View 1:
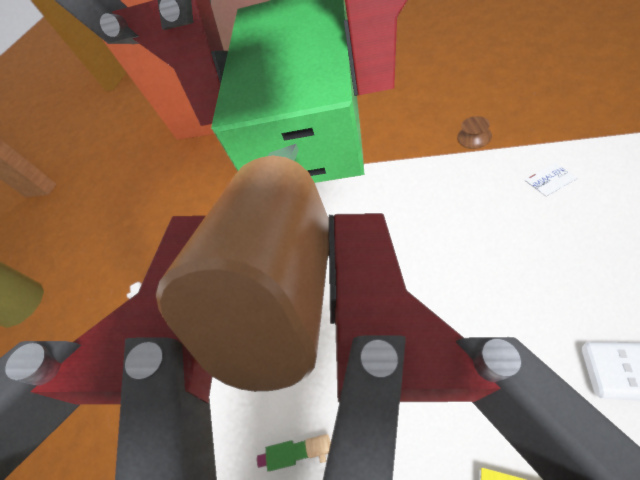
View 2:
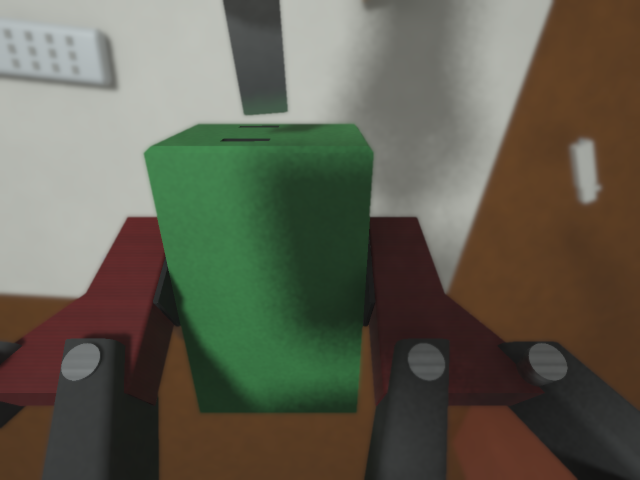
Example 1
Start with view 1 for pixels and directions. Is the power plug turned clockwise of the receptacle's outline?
No.

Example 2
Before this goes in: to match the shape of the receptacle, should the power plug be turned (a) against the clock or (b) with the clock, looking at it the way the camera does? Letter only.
b

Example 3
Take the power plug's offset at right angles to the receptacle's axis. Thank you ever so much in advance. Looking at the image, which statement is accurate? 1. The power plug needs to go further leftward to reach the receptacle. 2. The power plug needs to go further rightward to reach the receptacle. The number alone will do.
2

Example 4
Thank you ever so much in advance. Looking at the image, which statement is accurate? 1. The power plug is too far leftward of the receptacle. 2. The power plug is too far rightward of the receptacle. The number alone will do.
1

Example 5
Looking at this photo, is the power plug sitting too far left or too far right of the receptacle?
It's sitting too far left.

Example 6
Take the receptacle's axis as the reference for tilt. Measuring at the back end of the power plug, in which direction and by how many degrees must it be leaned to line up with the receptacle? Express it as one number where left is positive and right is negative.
-7°

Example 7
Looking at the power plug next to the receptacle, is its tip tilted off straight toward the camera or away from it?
Its tip is tilted off away from the camera.

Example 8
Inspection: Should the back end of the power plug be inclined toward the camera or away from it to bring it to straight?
The back end should be inclined 24° away from the camera.

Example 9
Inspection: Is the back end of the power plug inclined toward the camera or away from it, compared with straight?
The back end is inclined 24° toward the camera.

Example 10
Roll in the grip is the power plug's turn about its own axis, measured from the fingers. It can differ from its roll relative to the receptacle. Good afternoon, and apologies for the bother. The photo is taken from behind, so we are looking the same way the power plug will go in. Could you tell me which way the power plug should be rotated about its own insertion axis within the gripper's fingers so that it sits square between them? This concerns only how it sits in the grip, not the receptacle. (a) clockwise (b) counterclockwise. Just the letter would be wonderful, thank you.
a

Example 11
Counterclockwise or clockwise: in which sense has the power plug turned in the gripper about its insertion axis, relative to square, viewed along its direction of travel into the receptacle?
Counterclockwise
